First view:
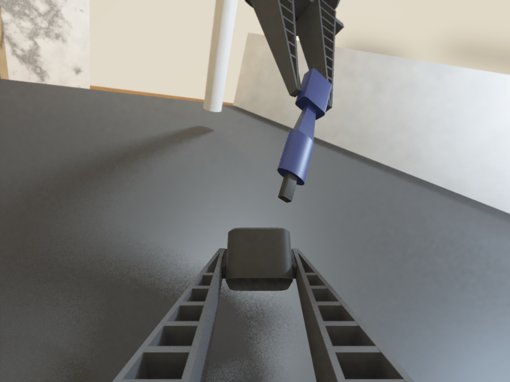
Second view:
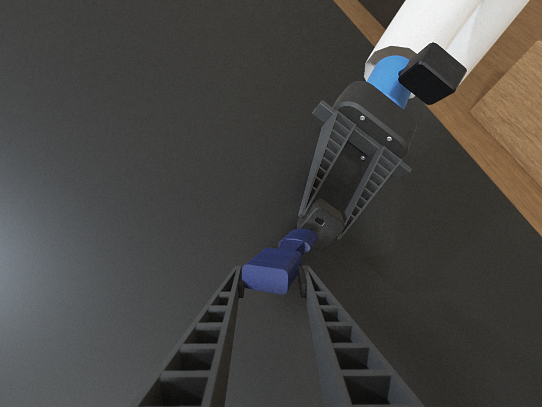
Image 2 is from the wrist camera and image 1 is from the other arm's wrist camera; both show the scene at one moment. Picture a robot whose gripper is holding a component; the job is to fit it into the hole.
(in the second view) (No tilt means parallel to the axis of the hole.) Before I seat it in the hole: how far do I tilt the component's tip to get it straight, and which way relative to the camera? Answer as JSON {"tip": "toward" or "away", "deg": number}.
{"tip": "toward", "deg": 14}

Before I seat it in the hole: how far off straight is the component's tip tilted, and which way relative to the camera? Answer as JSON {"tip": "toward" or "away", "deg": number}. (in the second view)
{"tip": "away", "deg": 14}

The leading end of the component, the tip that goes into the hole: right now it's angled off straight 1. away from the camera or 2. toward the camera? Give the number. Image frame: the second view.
1

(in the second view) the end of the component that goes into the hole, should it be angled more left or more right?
left

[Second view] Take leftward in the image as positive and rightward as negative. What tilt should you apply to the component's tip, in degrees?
10°

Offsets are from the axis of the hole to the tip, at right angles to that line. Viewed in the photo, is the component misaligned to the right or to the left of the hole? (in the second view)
Left

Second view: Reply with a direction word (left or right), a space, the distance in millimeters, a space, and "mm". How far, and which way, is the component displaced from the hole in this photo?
left 10.0 mm

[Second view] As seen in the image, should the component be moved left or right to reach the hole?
Right

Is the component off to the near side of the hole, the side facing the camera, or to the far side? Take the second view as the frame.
near

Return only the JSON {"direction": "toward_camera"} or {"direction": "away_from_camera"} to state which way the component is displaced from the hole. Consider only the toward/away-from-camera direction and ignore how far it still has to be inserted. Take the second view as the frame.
{"direction": "toward_camera"}

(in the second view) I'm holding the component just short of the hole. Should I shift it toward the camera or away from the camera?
I should shift it away from the camera.

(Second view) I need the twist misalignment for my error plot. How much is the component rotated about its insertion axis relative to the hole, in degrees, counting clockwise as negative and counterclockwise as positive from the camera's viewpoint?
36°

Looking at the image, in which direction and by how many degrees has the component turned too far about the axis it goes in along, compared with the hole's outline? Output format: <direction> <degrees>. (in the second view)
counterclockwise 36
